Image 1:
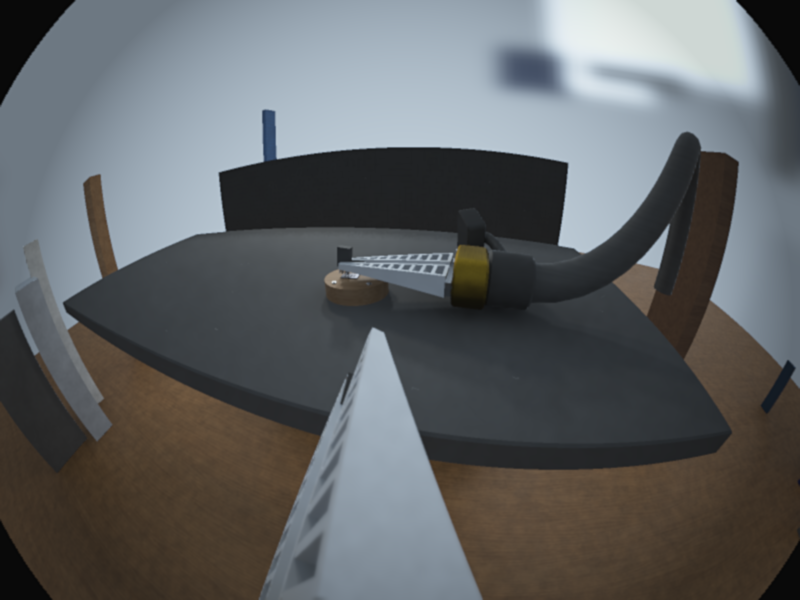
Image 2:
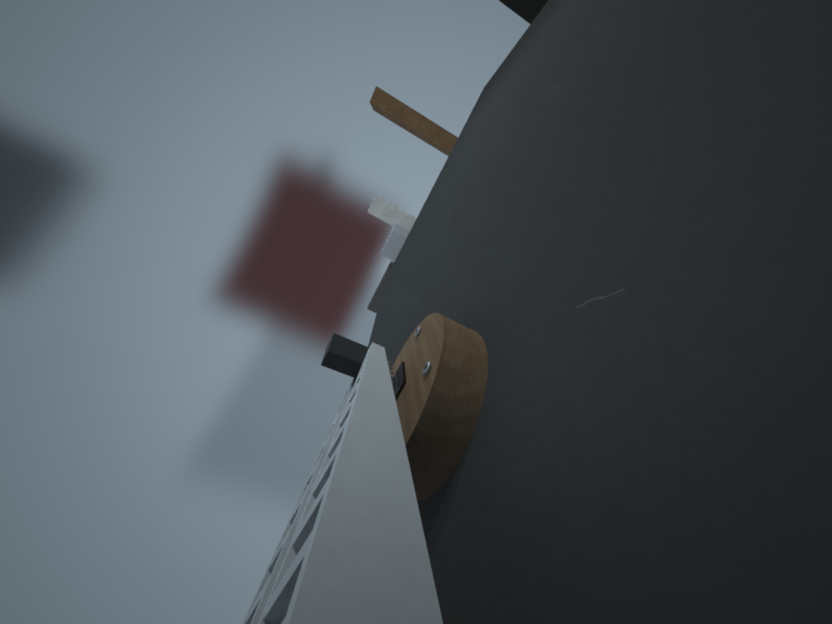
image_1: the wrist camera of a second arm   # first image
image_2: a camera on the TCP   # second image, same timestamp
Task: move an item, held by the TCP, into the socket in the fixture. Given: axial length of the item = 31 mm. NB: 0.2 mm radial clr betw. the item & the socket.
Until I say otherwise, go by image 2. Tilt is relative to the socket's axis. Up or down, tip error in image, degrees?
Up 1.9°
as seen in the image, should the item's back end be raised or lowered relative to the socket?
it should be raised.
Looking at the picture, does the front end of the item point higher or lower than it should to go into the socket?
higher
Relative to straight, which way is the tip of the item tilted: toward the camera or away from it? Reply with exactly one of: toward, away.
away
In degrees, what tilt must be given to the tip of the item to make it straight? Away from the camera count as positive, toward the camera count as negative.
-5.2°
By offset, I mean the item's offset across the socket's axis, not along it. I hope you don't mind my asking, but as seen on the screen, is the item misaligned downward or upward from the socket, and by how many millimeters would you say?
Upward, 2.5 mm
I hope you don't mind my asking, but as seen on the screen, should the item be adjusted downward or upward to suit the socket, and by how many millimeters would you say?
Downward, 2.5 mm
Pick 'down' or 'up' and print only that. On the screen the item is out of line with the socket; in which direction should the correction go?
down
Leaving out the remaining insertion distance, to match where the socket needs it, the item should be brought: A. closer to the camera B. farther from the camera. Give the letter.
A
